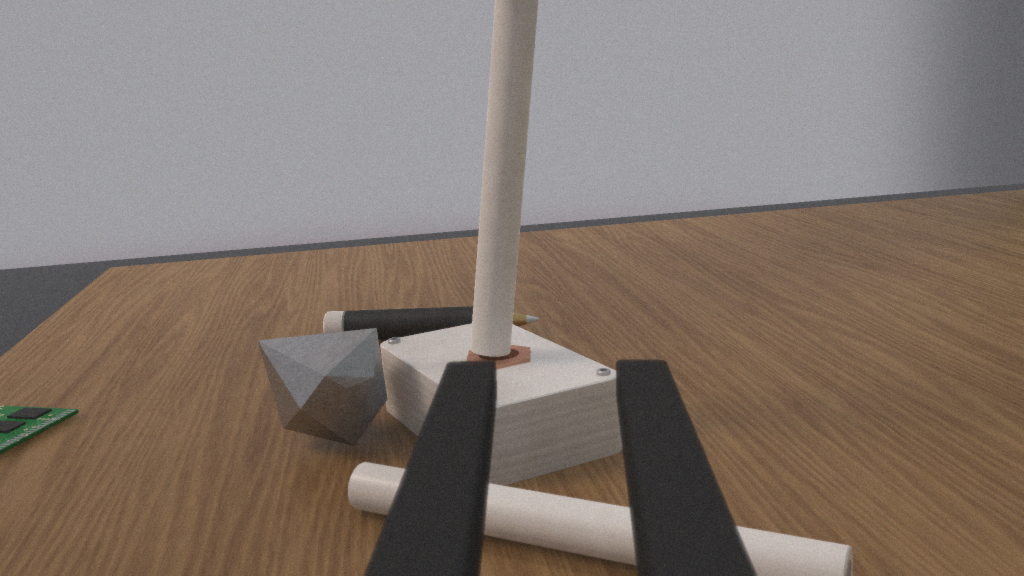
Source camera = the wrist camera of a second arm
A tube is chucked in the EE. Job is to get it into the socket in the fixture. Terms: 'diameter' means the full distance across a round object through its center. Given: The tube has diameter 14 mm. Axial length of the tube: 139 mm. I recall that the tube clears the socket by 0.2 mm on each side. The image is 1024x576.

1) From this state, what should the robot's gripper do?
Tilt the tube's upper end 8° to the left, pivoting on its lower end. Shift the tube 3.0 mm to the right and 2.1 mm further from the camera. Then slide it straight in.
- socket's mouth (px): [498, 353]
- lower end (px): [490, 350]
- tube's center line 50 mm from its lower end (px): [501, 208]
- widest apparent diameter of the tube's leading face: 40 px
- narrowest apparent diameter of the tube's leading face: 11 px
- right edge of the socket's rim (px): [519, 352]
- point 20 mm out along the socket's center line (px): [495, 299]
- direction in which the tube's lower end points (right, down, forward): [-0.08, 0.97, 0.21]
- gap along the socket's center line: 2.1 mm
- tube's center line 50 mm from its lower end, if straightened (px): [480, 209]
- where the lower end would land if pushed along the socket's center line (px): [490, 356]
